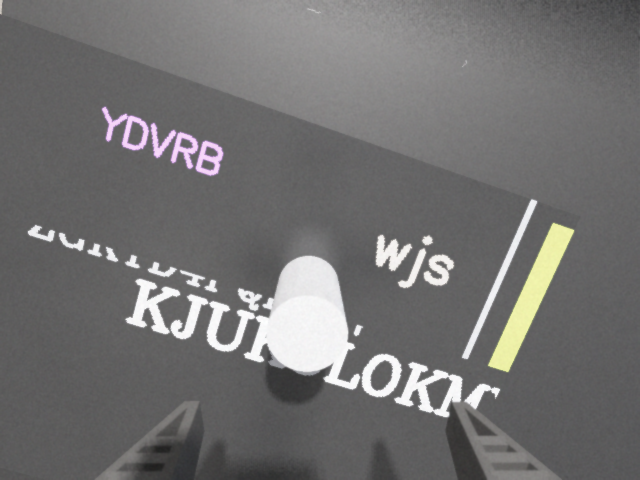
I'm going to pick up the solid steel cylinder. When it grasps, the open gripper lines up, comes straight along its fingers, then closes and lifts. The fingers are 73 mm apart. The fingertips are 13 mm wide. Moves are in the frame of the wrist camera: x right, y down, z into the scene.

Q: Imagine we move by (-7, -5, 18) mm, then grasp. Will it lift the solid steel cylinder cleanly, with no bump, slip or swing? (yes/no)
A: no

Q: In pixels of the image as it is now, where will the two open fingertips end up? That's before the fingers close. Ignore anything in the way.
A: (197, 379) and (413, 380)

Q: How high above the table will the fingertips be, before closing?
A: 65 mm

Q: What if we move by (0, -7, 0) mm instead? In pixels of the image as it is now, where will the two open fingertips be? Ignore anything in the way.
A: (202, 391) and (448, 391)

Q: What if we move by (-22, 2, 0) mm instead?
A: (128, 423) and (376, 423)
